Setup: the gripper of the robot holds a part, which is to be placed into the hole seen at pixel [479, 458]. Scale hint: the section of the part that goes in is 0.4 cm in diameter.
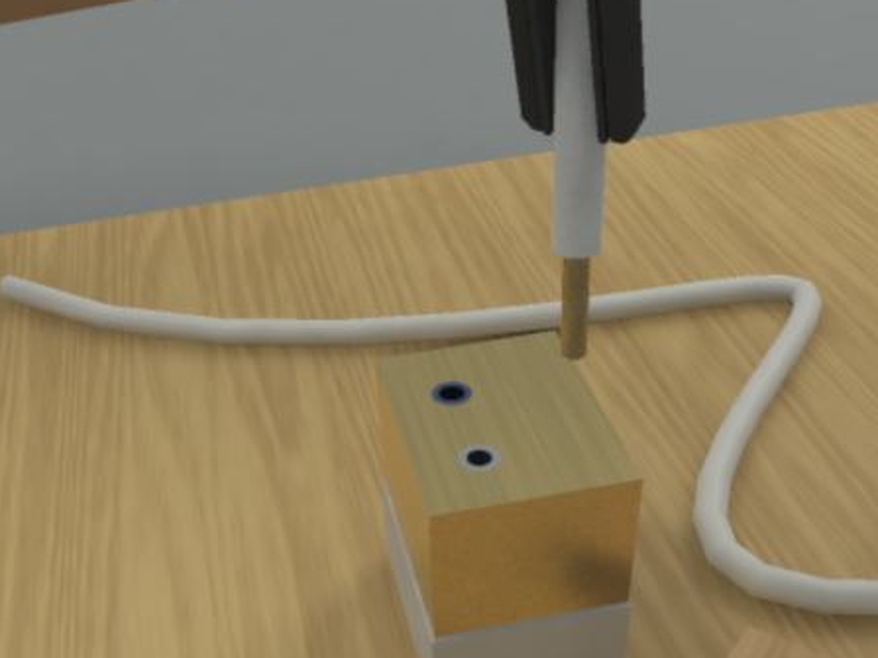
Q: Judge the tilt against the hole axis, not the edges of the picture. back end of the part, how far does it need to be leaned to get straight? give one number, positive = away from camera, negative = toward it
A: -3°
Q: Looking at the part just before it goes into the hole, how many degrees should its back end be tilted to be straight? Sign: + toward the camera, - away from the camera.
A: +3°
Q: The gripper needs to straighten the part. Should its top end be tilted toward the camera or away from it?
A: toward
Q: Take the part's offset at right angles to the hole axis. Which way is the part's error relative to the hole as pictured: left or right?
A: Right
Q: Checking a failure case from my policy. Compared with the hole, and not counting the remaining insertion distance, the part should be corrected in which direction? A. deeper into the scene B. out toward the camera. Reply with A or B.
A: B
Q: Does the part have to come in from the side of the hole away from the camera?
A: Yes
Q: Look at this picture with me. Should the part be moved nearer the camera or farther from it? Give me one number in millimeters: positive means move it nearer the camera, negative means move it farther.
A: +3.7 mm
